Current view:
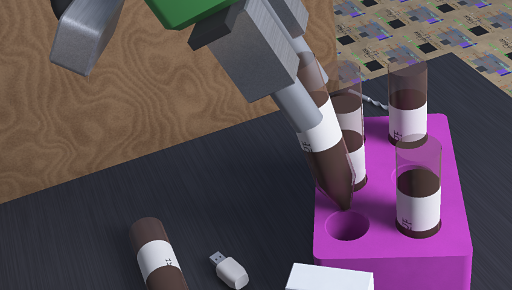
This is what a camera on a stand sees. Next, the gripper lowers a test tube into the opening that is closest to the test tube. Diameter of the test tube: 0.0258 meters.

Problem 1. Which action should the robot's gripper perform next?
Swing the test tube's top 13° right and 7° towards the camera, pivoting on its tip. Move the test tube 14 mm towards the camera. Then guide it straight in.
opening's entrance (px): [346, 224]
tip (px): [346, 208]
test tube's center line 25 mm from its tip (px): [334, 177]
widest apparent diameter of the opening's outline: 42 px
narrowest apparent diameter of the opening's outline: 29 px
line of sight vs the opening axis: 46°
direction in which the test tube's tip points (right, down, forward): [0.34, 0.82, 0.47]
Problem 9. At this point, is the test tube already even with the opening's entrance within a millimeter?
yes
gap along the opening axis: 1 mm
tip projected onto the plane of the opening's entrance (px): [346, 209]
